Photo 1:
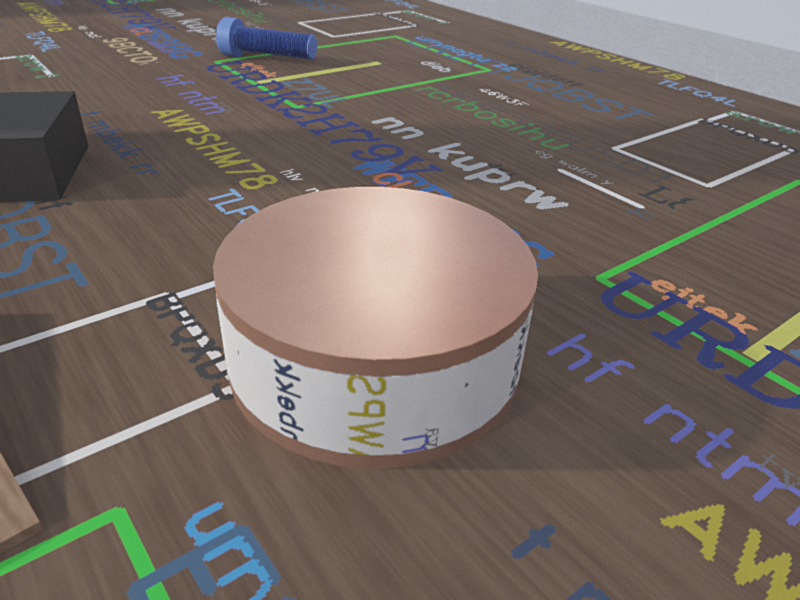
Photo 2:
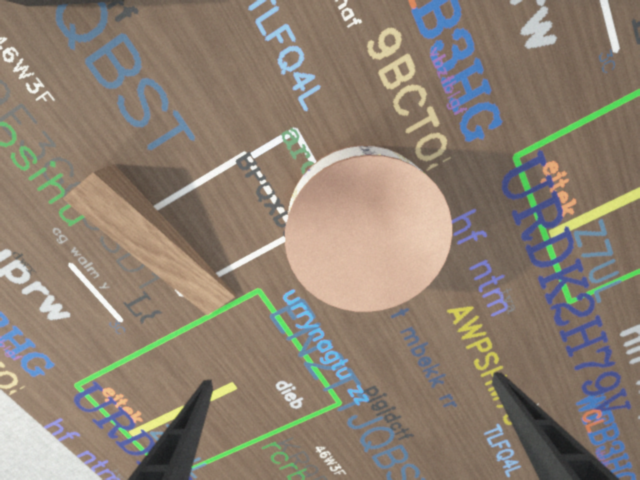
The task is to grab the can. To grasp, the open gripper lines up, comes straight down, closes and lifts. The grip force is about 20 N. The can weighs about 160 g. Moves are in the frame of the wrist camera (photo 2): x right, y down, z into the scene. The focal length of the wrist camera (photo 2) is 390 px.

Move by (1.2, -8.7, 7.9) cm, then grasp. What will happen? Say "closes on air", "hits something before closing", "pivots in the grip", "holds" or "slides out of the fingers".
slides out of the fingers

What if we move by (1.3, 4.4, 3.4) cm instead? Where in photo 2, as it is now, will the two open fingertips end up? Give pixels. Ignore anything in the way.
(265, 459) and (487, 453)
